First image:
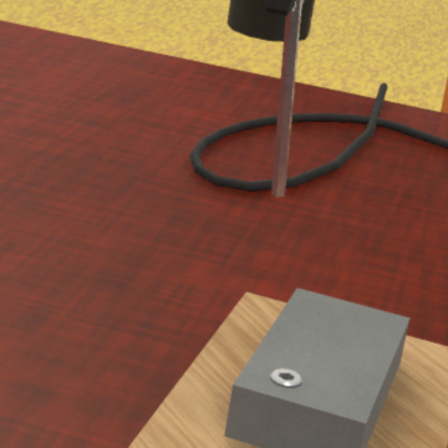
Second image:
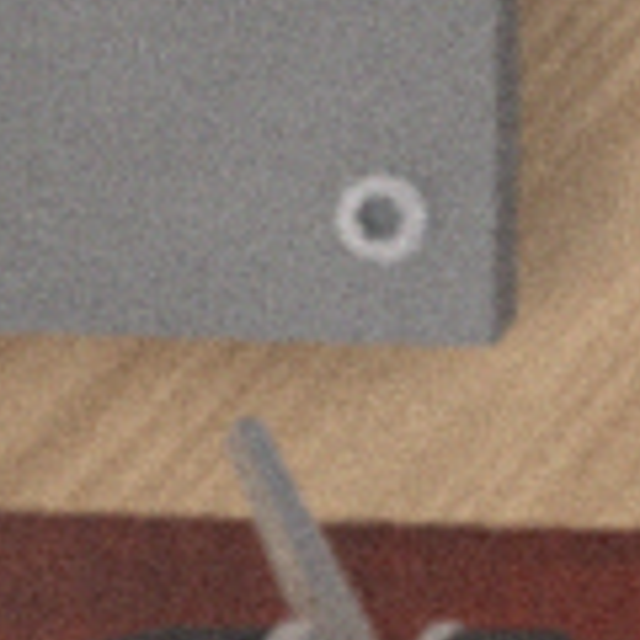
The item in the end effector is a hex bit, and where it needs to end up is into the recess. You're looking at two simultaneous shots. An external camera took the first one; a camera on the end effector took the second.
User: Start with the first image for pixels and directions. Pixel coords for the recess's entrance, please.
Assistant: [286, 375]
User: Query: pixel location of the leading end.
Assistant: [278, 193]
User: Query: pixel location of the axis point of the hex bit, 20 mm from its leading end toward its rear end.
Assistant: [284, 117]
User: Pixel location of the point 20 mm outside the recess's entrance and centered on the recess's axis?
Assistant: [301, 295]
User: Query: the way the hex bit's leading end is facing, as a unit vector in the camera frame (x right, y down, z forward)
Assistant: [-0.04, 0.80, 0.60]
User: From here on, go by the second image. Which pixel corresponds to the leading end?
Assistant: [248, 438]
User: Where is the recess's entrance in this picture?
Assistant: [378, 218]
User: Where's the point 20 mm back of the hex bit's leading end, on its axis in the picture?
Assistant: [281, 512]
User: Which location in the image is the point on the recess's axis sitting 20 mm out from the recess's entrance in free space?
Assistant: [323, 250]
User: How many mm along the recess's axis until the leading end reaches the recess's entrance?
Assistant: 41.8 mm
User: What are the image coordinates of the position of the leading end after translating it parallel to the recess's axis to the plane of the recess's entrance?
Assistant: [379, 332]
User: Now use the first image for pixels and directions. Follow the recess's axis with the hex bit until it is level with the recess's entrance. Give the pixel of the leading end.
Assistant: [249, 365]
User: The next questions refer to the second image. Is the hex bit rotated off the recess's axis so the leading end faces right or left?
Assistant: Left
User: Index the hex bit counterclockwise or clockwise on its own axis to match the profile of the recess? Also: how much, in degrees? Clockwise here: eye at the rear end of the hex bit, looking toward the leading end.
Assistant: Hard to tell from this view: probably between 26.0° clockwise and 5.0° counterclockwise. I'd look again from closer, or from another side.
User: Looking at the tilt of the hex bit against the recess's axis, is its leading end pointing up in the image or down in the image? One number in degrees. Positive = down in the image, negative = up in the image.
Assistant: -0.7
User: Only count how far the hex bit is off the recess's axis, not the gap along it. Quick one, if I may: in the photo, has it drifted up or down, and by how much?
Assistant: Down, 8.8 mm
